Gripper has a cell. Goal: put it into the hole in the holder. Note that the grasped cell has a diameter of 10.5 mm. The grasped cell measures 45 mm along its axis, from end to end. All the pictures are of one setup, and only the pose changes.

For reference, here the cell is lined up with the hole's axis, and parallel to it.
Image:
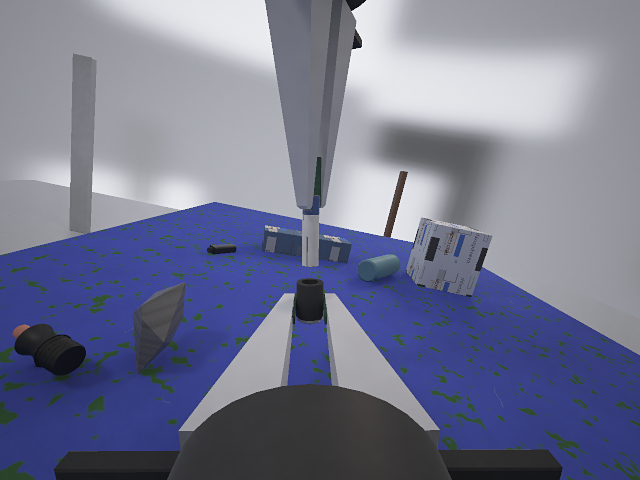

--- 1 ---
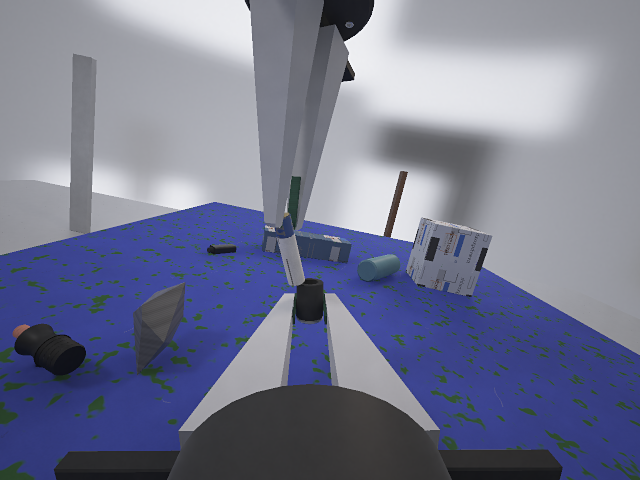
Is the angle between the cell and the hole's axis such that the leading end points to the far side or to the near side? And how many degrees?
Far side, 15.7°
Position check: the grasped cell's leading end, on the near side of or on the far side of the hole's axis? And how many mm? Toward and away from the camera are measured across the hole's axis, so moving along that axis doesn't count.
Near side, 5.3 mm

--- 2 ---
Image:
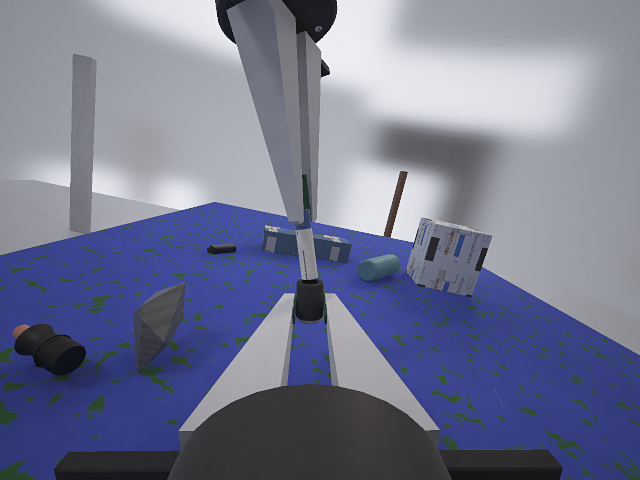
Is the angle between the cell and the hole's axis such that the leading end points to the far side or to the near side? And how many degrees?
Near side, 5.5°
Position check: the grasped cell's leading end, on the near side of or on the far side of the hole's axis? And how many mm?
Far side, 2.4 mm

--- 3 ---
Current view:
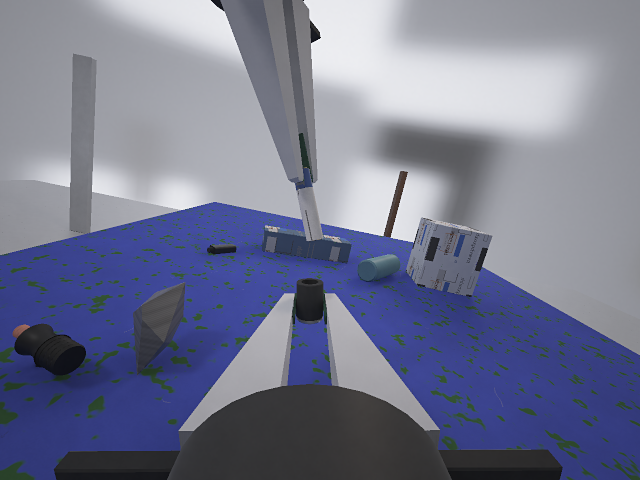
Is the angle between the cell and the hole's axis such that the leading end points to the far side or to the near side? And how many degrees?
Near side, 6.3°
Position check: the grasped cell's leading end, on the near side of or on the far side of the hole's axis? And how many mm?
Near side, 1.2 mm

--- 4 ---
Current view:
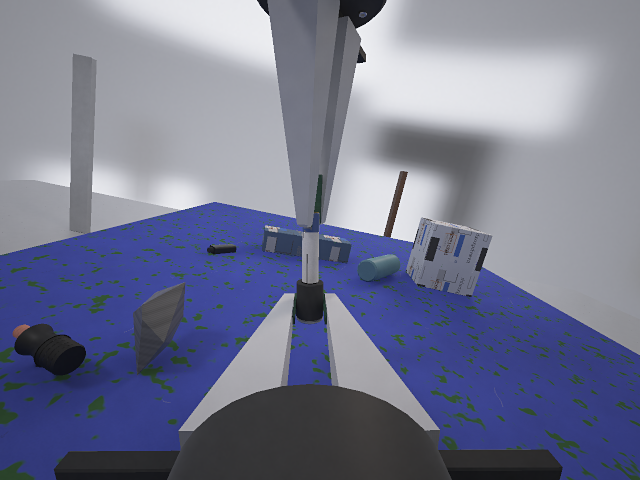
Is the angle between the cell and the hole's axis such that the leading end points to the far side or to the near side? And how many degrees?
Far side, 0.2°
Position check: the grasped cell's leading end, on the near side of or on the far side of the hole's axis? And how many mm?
0.0 mm

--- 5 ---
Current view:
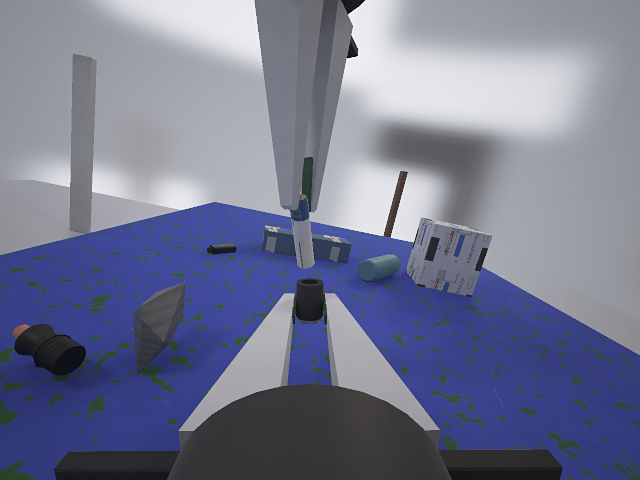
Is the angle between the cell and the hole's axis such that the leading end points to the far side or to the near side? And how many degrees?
Far side, 21.2°
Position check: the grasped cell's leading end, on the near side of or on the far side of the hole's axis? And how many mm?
Near side, 3.5 mm
